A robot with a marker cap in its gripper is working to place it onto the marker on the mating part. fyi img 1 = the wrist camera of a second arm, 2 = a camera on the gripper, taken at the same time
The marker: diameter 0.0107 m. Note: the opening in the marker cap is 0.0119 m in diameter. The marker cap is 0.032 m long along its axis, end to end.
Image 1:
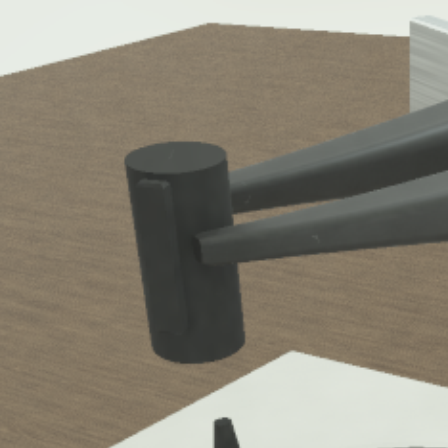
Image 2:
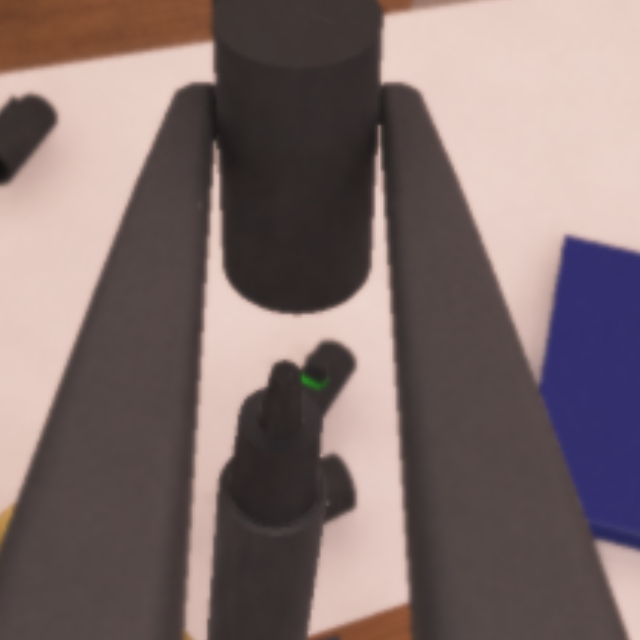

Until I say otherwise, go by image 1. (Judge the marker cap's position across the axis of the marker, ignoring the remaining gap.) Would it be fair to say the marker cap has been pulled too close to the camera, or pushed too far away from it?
pulled

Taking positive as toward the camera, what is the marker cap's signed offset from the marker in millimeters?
+0.7 mm

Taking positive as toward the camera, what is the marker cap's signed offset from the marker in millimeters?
+0.7 mm

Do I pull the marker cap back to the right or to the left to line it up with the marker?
right

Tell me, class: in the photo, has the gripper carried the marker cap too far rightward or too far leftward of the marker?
It has carried it too far leftward.

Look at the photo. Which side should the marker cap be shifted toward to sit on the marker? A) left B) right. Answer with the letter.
B

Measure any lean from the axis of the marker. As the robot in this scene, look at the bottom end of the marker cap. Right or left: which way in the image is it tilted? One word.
left

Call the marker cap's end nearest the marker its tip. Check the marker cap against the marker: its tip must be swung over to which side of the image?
Right

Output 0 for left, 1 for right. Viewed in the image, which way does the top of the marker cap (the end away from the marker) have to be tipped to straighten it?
0

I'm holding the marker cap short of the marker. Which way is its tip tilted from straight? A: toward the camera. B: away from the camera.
B

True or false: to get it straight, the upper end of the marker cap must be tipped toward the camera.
False

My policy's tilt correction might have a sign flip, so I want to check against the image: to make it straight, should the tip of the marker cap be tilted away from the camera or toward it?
The tip should be tilted toward the camera.
